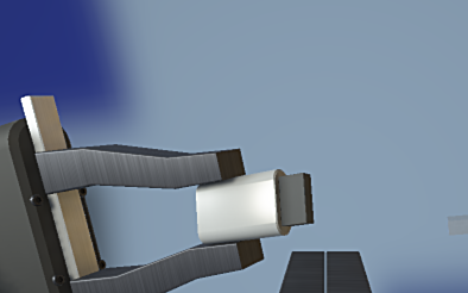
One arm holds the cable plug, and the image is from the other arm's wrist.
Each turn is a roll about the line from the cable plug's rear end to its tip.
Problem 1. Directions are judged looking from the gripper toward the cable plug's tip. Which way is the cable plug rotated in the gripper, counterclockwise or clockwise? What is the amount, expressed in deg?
counterclockwise, 15°

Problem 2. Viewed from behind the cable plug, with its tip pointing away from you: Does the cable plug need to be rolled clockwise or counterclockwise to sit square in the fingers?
clockwise
